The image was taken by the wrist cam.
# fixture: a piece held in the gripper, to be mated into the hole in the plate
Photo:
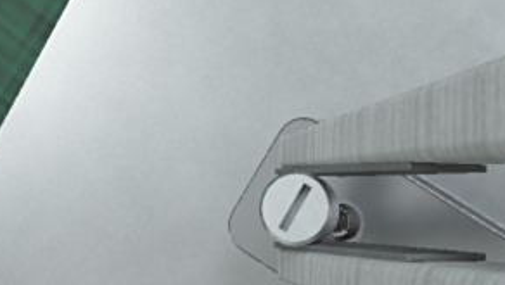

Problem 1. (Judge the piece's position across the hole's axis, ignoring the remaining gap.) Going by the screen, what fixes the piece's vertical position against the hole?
Bring it lower
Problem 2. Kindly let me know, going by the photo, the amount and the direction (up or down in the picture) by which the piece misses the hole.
Up, 0.8 mm
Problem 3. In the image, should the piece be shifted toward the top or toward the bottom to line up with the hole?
Toward the bottom
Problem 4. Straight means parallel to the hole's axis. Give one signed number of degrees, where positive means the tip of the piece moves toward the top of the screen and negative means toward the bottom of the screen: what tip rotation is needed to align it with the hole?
9
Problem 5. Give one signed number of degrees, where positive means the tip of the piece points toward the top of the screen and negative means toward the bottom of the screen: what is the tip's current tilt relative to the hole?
-9
